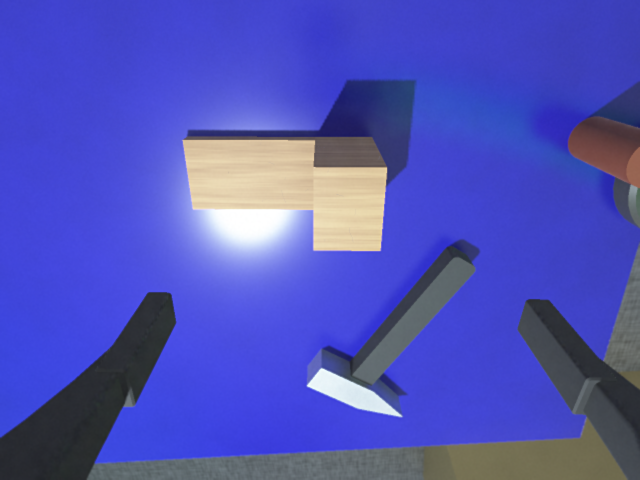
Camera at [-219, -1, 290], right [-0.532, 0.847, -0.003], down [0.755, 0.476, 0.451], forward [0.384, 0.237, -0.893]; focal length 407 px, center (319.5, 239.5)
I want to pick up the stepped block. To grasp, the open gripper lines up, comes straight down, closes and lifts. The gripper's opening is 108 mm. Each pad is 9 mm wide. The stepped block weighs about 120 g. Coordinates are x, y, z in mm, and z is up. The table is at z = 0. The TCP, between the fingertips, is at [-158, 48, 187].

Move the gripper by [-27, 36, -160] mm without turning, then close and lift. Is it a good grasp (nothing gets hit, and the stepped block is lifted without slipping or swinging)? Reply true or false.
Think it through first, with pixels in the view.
Open fingertips: [320, 158] and [483, 161]
Their height above the table: 26 mm
Way in: a finger hits the stepped block at [318, 170].
Answer: false
